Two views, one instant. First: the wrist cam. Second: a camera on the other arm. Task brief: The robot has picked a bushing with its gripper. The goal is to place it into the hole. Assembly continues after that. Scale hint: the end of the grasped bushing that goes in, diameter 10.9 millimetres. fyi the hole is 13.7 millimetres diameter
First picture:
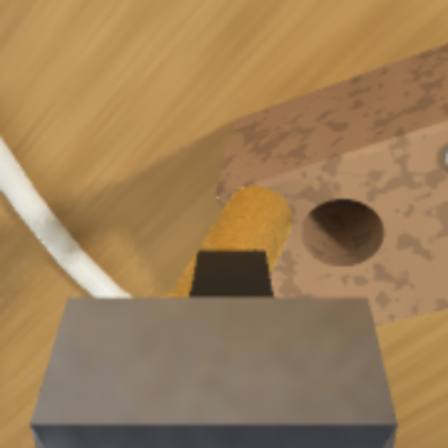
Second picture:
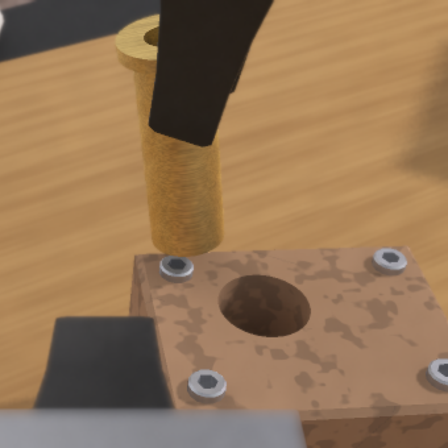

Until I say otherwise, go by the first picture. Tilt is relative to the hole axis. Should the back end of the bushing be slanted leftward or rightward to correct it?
It should be slanted rightward.
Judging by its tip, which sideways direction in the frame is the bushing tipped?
Right
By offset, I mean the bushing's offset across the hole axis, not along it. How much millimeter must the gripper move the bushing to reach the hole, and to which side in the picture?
13.6 mm to the right
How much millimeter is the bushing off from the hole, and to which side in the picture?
13.6 mm to the left
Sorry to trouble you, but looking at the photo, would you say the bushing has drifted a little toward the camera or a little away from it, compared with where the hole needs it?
toward
